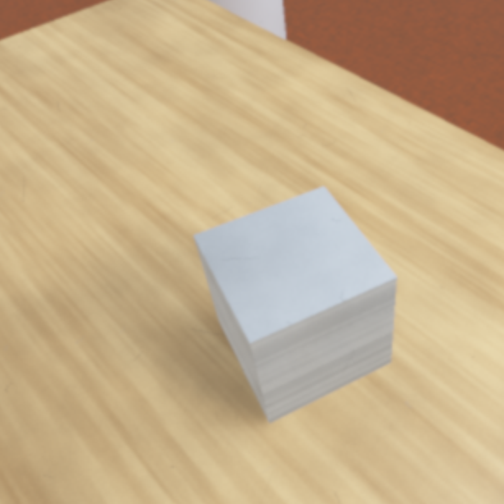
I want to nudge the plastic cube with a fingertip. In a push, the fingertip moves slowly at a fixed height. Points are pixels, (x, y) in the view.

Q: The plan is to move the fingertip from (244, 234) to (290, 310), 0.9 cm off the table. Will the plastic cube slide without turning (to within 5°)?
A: Yes
